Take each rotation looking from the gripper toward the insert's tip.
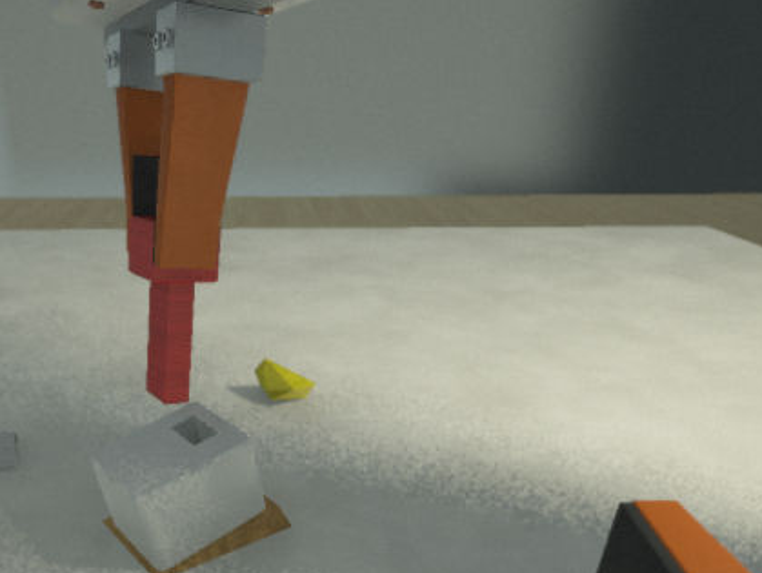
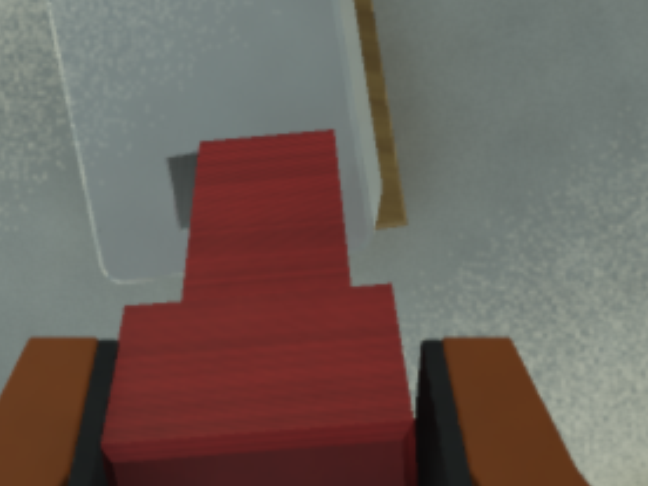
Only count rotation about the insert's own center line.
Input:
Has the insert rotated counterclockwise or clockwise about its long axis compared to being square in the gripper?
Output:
Counterclockwise
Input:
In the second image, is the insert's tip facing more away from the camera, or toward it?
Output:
Away
